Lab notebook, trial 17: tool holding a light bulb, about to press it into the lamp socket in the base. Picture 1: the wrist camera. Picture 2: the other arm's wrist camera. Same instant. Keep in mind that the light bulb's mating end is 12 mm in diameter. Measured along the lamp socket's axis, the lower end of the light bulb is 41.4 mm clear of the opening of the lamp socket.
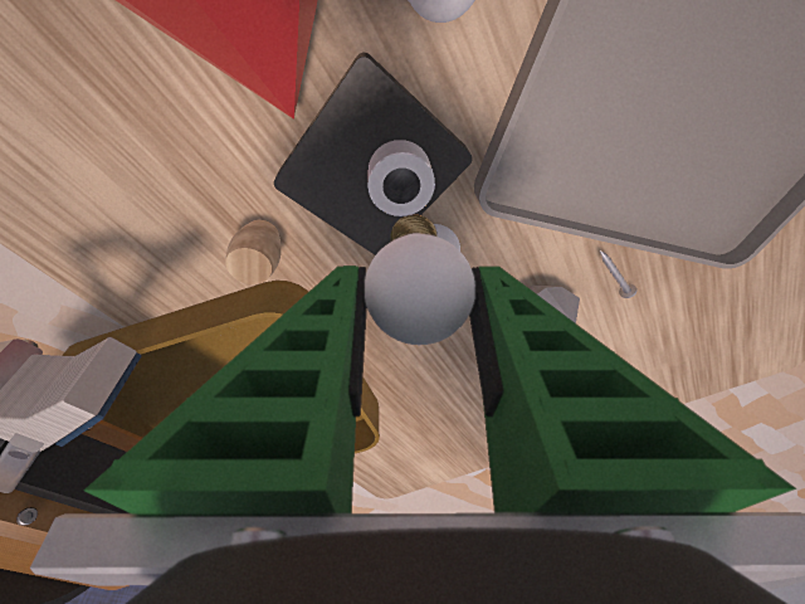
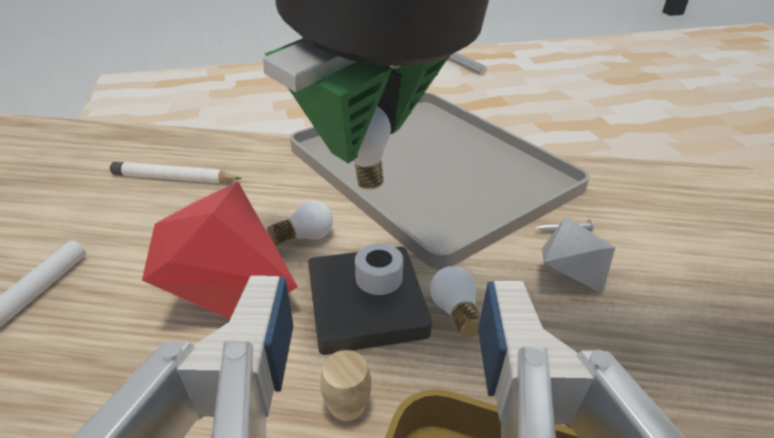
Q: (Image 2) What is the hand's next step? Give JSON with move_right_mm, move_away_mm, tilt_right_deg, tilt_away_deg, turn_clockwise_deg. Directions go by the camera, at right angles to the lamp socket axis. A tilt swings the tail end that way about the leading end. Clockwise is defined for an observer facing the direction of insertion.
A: {"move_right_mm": 3.7, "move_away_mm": -3.4, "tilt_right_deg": 6, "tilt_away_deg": -1, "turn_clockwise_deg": 0}
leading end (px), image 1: [413, 235]
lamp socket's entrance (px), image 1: [401, 186]
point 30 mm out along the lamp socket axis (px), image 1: [408, 230]
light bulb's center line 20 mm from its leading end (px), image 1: [417, 275]
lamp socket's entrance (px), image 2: [379, 258]
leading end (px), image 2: [370, 182]
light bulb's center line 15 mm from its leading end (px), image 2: [366, 152]
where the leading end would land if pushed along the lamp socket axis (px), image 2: [371, 253]
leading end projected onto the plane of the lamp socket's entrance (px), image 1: [402, 172]
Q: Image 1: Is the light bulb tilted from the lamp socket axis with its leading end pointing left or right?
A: right
